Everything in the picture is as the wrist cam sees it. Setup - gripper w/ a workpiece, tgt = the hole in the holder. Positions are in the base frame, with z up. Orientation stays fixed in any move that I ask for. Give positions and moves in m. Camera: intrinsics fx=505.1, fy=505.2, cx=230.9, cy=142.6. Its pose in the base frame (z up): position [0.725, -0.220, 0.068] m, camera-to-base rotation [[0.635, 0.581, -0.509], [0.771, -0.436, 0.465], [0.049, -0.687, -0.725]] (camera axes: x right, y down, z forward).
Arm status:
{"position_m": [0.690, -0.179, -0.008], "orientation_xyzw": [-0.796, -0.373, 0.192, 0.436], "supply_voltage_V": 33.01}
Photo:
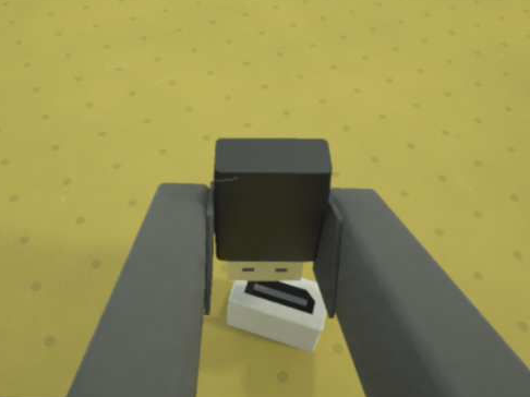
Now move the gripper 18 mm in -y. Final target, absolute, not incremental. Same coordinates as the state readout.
[0.690, -0.197, -0.008]
